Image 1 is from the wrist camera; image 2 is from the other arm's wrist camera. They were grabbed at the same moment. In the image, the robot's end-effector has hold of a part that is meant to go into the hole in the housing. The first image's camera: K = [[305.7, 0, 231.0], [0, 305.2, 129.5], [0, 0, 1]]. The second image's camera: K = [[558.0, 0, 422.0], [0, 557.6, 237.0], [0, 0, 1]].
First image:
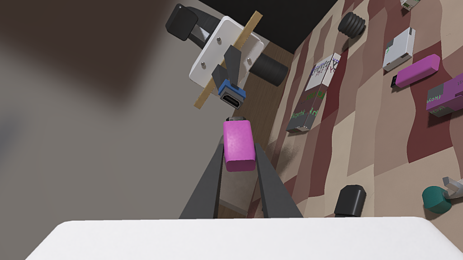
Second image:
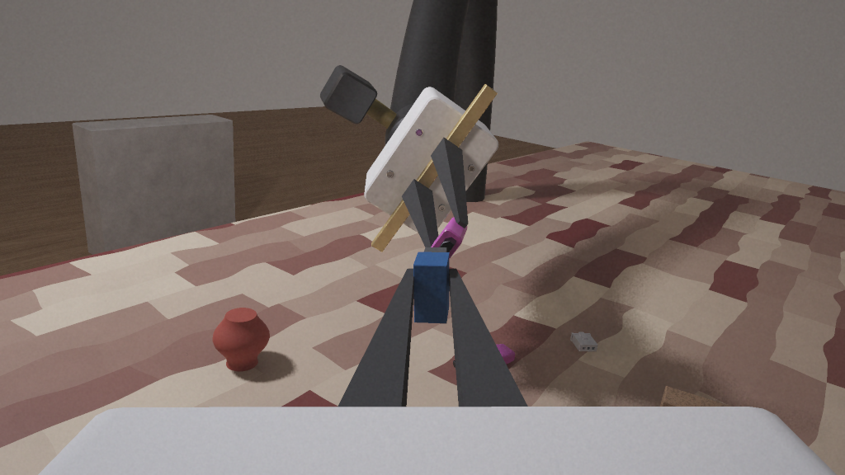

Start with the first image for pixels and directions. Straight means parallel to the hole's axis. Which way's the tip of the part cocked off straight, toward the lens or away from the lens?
Toward
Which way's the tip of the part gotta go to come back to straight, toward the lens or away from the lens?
Away
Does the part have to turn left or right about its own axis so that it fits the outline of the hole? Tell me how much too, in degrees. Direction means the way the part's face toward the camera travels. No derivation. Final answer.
Right, 36°
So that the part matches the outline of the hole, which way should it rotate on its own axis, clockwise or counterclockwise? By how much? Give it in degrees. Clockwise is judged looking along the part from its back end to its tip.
Clockwise, 36°
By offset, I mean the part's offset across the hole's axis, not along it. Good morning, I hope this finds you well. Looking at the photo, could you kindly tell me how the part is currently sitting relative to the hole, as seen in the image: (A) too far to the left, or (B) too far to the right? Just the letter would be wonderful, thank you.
B
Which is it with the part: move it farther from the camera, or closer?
Move it closer to the camera, 1.6 mm.
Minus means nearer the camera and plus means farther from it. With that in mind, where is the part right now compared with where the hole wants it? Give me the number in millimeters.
+1.6 mm
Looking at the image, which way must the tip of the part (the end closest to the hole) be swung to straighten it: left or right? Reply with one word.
right
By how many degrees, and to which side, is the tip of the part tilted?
3° to the left
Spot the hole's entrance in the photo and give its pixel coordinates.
[231, 100]
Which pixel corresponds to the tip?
[235, 119]
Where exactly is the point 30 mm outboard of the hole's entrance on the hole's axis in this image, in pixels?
[231, 117]
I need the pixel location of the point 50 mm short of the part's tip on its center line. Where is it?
[240, 164]
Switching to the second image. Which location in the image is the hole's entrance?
[436, 269]
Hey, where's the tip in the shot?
[440, 254]
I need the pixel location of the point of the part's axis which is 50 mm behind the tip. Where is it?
[451, 233]
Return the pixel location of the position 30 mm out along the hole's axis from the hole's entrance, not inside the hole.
[442, 245]
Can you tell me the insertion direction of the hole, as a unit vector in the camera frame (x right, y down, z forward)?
[-0.11, 0.28, -0.95]
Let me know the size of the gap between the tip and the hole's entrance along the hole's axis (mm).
29.3 mm
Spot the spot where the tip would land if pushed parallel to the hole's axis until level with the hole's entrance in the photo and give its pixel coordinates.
[434, 279]
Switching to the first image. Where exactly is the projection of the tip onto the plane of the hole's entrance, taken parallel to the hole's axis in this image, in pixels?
[236, 102]
